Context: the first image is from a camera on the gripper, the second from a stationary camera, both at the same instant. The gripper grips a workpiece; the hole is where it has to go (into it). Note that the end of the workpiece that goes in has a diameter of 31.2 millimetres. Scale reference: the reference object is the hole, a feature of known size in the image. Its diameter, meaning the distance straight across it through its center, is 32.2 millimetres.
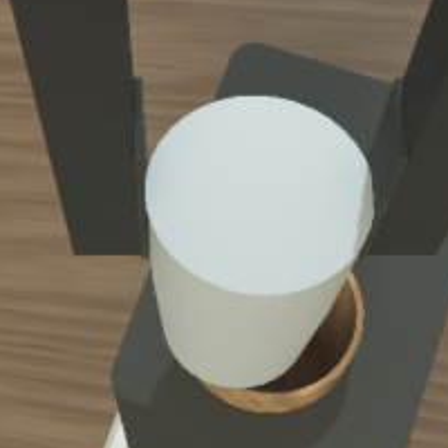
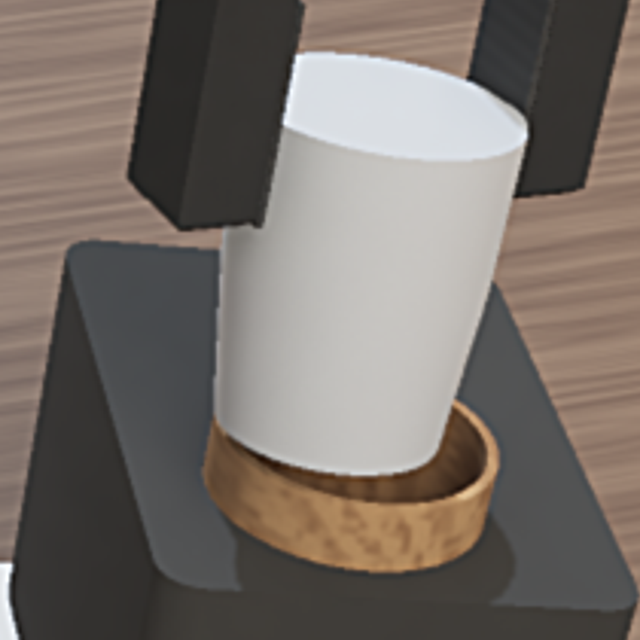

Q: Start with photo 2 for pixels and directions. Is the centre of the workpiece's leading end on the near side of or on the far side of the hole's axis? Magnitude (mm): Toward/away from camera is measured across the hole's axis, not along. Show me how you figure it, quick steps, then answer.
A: Photo 2: leading end at (326, 425), hole at (357, 432)
Photo 1: leading end at (235, 321), hole at (272, 312)
Let g be the gap along the axis, d the offset away from photo 2's camera, and s the offset to the right in photo 2
s ≈ -3.8 mm
In photo 2 it looks 0.0 mm out along the axis: 0.87 g + 0.49 d = 0.0
In photo 1 it looks -3.2 mm out along the axis: 0.38 g + 0.85 d - 0.35 s = -3.2
Solving: g = 4.0 mm, d = -7.1 mm
So: Near side, 7.1 mm
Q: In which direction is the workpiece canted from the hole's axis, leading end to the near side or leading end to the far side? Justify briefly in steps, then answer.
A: Leading end at (326, 425)
30 mm back along its center line: (369, 187)
If it were straight, that would be at (376, 199)
The difference has a component of 11.9 px to the far side
At about 3.84 px/mm, that's 11.9 / 3.84 = 3.1 mm
Its tail end leans asin(3.1 / 30) = 6° that way, so its leading end points to the near side
So: Near side
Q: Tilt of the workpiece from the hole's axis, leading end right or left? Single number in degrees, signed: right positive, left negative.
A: 2
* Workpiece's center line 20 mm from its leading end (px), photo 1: (246, 264)
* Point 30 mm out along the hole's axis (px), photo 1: (290, 240)
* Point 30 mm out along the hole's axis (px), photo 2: (407, 210)
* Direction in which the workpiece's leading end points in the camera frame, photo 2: [-0.17, 0.87, 0.46]
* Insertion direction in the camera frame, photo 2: [-0.19, 0.81, 0.55]
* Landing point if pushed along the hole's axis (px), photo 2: (320, 453)
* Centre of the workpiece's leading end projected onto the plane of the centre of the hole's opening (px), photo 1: (234, 328)
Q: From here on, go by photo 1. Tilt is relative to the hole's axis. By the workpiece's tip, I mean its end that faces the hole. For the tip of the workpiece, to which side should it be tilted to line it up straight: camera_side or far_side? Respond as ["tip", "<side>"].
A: ["tip", "far_side"]
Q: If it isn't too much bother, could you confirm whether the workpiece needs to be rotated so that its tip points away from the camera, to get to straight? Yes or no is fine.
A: Yes
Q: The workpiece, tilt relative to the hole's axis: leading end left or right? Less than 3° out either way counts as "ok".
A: ok
